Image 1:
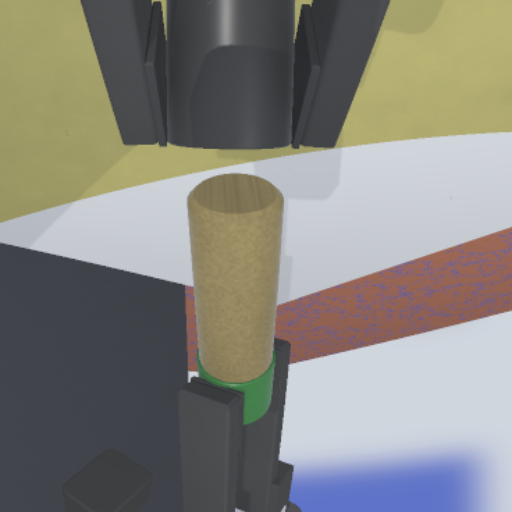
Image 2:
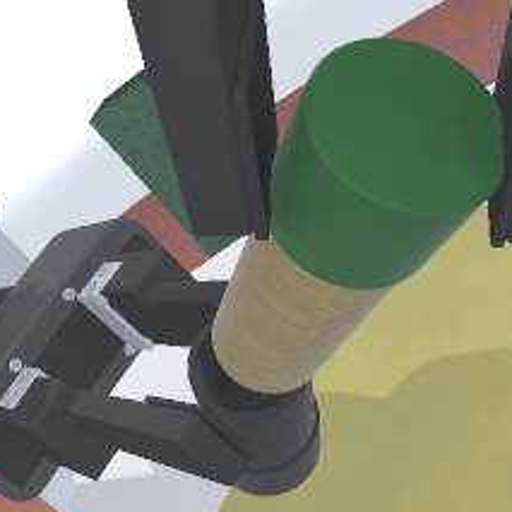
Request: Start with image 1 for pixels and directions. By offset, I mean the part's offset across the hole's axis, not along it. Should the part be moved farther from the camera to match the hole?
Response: No

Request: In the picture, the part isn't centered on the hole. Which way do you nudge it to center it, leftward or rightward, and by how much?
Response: Leftward, 1.8 mm

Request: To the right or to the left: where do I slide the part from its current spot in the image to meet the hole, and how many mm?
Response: To the left, 1.8 mm

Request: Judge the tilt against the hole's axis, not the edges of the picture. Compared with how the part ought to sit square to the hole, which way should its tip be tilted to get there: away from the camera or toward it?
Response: Away from the camera

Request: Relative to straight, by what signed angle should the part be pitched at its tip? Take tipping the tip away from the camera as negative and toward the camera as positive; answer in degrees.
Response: -17°

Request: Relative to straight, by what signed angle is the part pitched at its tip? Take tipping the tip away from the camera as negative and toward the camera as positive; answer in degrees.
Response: +17°
